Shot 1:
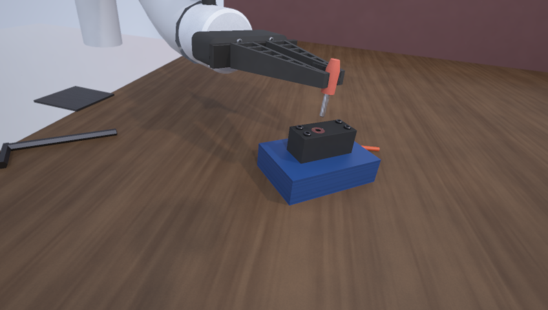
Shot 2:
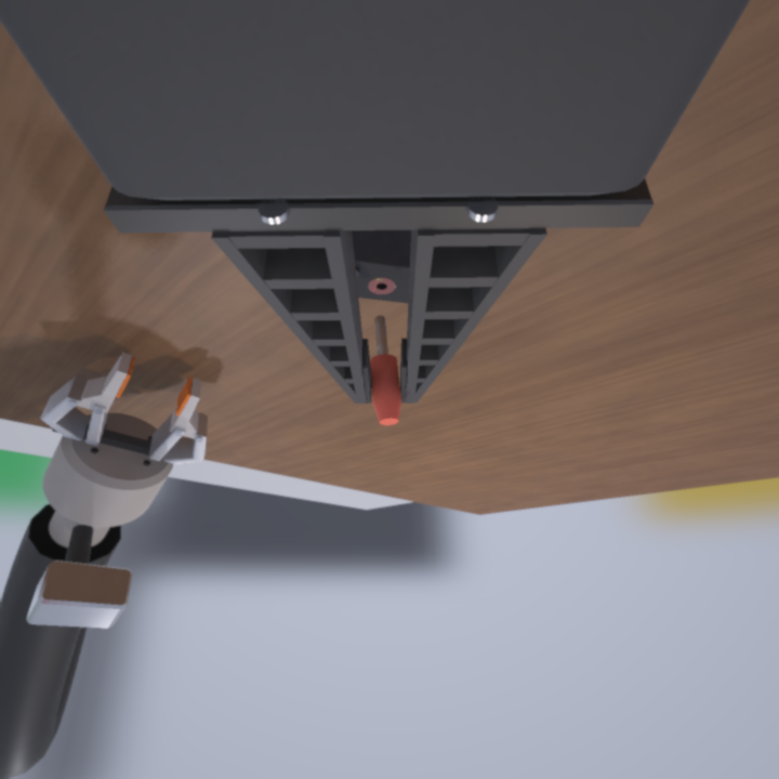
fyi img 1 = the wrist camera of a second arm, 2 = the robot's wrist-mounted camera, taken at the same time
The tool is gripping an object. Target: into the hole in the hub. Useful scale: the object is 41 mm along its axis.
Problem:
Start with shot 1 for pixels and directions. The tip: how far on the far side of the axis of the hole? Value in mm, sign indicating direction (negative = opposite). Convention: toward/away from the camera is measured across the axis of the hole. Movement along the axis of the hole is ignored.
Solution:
-2
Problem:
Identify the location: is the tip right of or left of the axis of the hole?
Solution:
right
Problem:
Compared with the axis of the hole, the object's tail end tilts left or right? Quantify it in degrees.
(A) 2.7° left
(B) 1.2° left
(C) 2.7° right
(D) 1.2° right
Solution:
C
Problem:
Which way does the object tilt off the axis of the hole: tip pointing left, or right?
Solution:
left
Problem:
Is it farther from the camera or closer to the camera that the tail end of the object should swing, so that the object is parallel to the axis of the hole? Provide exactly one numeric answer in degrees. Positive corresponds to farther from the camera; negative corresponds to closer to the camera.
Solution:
-3.5
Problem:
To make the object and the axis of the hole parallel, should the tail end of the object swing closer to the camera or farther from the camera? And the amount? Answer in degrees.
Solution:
closer, 3.5°
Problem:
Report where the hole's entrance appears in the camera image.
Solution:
(318, 130)
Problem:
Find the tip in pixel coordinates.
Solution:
(321, 116)
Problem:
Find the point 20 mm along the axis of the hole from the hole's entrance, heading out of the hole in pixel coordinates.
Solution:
(322, 105)
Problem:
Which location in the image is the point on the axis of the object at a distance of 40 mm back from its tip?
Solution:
(334, 61)
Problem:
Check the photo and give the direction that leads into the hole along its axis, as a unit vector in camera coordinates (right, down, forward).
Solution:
[-0.10, 0.86, 0.50]
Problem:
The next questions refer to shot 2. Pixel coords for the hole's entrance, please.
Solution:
(381, 286)
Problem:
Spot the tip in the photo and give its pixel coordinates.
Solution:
(379, 317)
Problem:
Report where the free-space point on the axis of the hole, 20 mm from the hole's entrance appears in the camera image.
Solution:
(381, 332)
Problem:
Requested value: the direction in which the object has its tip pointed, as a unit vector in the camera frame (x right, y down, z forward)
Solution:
[-0.08, -0.91, 0.40]
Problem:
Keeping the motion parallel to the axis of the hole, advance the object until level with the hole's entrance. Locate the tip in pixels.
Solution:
(379, 289)
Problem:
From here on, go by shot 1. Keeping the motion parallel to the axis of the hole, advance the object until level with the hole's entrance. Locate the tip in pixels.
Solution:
(319, 131)
